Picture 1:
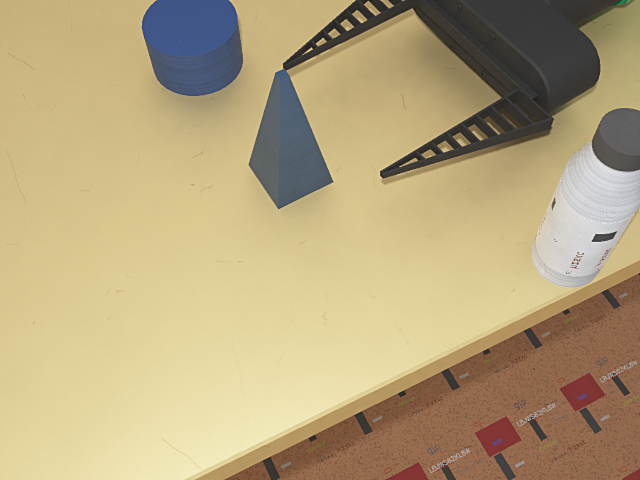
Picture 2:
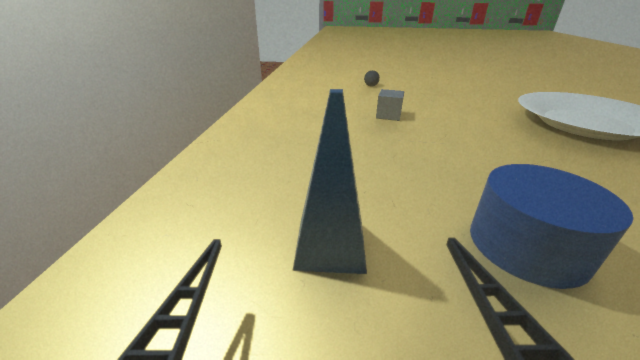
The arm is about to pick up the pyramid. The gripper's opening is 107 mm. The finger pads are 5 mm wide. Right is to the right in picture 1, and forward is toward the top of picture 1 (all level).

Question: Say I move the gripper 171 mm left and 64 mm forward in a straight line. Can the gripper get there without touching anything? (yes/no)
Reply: no
